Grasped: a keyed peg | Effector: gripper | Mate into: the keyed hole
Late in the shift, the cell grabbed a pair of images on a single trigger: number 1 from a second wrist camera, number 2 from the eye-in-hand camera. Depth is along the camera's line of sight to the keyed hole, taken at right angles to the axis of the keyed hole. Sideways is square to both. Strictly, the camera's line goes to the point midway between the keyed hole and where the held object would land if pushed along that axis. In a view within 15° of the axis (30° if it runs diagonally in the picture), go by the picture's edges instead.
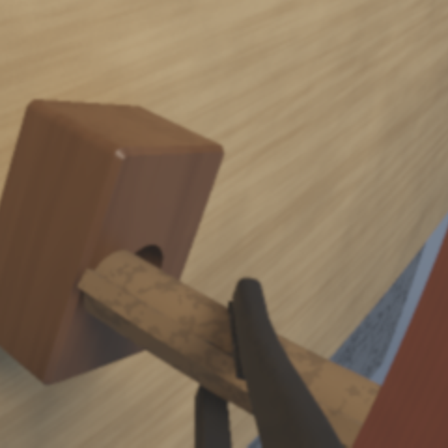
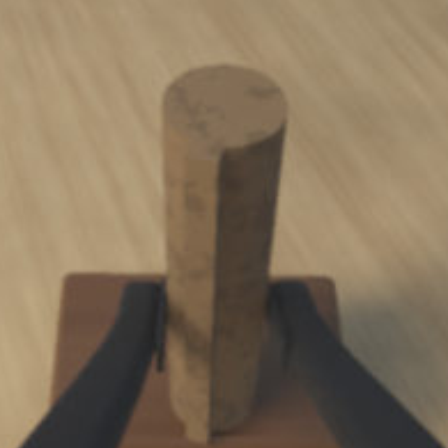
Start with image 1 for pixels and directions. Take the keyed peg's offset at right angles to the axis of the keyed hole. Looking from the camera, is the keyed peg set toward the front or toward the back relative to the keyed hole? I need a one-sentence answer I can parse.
It is set toward the front.

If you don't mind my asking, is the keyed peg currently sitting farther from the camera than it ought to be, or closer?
closer

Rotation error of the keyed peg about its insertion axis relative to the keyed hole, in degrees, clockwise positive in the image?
+17

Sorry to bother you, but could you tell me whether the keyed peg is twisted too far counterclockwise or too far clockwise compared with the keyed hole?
Clockwise

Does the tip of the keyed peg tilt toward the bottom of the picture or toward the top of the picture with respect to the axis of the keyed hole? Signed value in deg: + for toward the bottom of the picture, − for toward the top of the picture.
1

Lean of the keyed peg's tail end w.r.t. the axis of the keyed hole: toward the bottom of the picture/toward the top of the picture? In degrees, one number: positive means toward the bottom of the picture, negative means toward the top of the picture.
-1
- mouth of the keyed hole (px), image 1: [138, 276]
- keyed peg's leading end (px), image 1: [110, 283]
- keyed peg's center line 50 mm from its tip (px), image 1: [294, 390]
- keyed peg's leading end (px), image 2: [212, 395]
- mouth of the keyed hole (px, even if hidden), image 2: [213, 350]
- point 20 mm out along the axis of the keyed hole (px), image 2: [218, 296]
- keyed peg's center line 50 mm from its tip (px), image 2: [219, 242]
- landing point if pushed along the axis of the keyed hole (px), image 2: [212, 395]
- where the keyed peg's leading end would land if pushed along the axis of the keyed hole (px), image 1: [109, 282]

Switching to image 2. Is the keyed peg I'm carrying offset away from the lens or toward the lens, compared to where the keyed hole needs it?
It's offset toward the lens.

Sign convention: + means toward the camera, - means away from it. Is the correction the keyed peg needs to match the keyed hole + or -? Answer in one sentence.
The correction is -.
